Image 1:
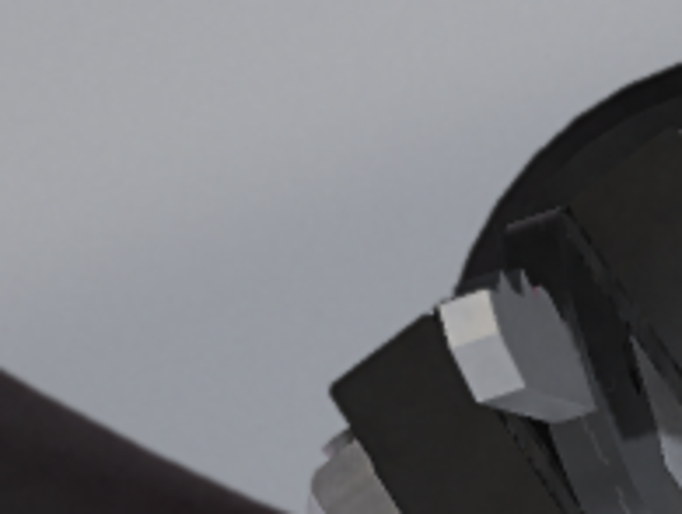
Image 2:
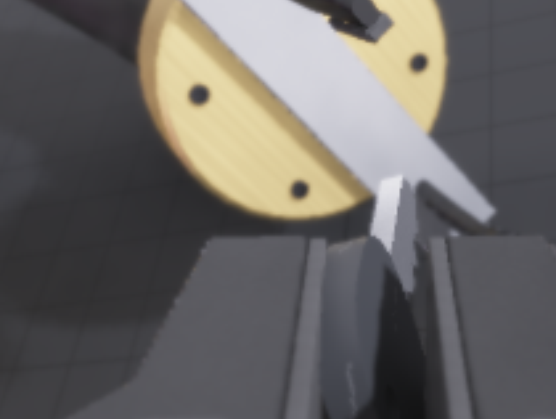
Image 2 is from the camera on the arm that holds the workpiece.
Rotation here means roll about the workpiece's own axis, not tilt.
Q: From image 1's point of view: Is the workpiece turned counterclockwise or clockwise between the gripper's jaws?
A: Clockwise
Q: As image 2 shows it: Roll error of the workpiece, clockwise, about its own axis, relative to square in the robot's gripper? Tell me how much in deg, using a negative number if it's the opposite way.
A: -18
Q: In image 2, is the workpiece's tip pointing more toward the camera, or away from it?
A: Away
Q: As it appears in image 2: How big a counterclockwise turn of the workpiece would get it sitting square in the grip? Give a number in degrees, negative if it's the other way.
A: -18
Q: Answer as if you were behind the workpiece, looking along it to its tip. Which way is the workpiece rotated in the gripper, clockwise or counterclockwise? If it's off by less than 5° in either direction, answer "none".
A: Counterclockwise
